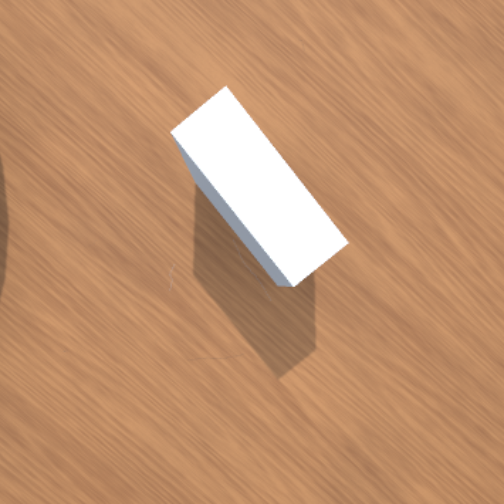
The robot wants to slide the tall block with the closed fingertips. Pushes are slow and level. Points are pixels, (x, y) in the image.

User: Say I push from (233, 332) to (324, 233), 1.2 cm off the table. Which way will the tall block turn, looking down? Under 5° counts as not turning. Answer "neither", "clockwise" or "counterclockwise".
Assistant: counterclockwise
